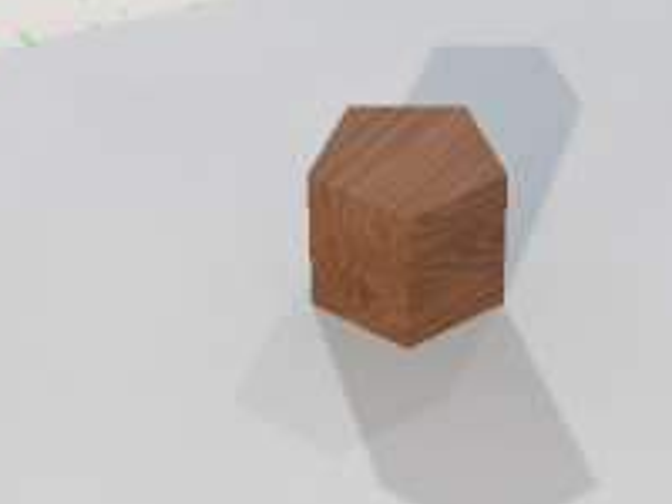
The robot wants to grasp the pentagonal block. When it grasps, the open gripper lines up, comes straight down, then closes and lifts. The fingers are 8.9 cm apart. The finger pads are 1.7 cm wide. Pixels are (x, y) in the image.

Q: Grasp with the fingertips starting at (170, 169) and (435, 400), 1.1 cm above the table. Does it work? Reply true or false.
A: false
